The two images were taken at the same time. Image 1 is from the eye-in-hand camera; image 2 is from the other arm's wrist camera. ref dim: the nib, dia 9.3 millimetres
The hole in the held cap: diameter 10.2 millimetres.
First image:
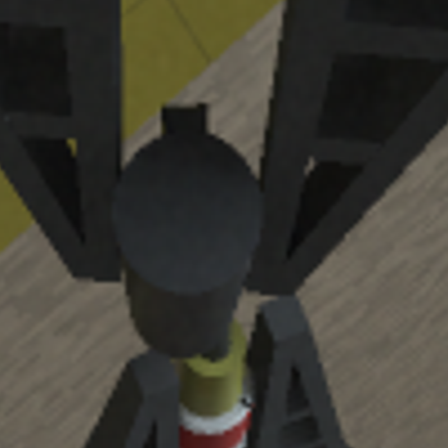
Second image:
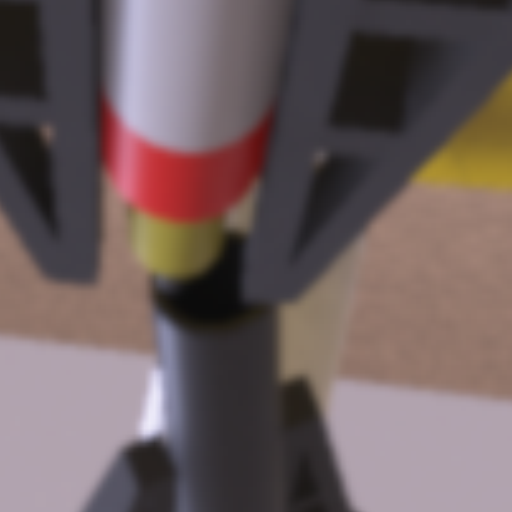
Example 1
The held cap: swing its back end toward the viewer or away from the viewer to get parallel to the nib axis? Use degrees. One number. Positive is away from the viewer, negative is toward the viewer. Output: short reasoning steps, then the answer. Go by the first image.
Leading end at (182, 302)
50 mm back along its center line: (187, 213)
If it were straight, that would be at (200, 38)
The difference has a component of 162.1 px toward the viewer
At about 11.93 px/mm, that's 162.1 / 11.93 = 13.6 mm
Its back end leans asin(13.6 / 50) = 16° that way, so its leading end points away from the viewer
=> 16
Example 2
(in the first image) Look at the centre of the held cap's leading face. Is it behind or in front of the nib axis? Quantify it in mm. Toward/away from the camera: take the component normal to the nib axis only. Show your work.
The first image: leading end at (182, 302), nib at (217, 312)
The second image: leading end at (214, 279), nib at (171, 277)
Let g be the gap along the axis, d the offset away from the first image's camera, and s the offset to the right in the first image
s ≈ -4.3 mm
In the first image it looks 0.6 mm out along the axis: 0.4 g + 0.92 d + 0.03 s = 0.6
In the second image it looks -0.2 mm out along the axis: 0.42 g - 0.79 d + 0.44 s = -0.2
Solving: g = 3.0 mm, d = -0.5 mm
=> in front, 0.5 mm
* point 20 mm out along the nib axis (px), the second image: (164, 363)
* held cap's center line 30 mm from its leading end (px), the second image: (225, 460)
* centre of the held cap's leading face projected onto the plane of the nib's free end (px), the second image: (216, 264)
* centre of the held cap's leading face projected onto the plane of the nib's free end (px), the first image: (181, 313)
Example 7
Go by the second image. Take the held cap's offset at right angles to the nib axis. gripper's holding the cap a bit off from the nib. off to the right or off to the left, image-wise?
to the right
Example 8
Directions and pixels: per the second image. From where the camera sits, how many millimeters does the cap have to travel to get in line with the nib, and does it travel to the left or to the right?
4.0 mm, to the left
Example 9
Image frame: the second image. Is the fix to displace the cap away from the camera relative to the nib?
No
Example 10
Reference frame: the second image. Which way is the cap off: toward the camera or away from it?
Away from the camera, 1.7 mm.
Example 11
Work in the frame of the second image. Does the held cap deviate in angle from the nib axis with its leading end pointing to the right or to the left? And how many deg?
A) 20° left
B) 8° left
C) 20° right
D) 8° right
B
